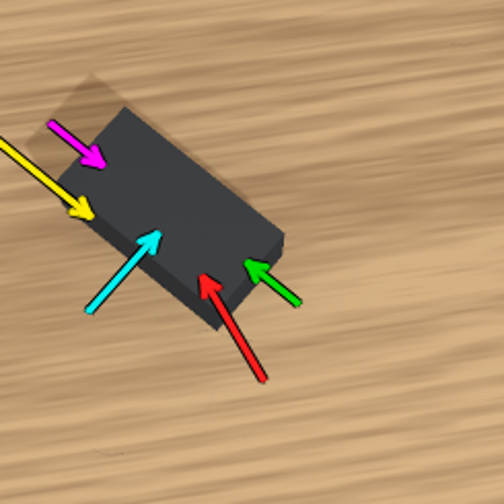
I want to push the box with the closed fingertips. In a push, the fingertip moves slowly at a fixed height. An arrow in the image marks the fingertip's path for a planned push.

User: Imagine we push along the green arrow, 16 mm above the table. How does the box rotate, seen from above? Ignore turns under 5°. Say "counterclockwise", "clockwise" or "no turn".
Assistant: no turn
